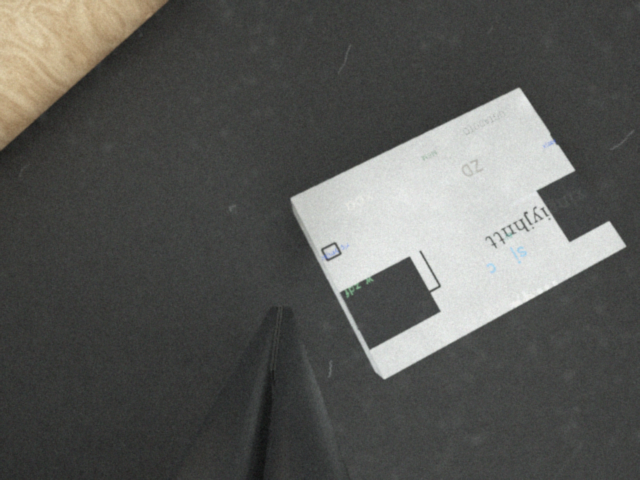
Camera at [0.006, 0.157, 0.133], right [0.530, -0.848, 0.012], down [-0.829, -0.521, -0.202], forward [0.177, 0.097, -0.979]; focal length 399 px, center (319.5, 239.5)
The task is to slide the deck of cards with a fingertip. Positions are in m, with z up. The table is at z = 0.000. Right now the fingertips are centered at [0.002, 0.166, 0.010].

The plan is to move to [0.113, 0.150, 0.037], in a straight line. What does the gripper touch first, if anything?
The deck of cards
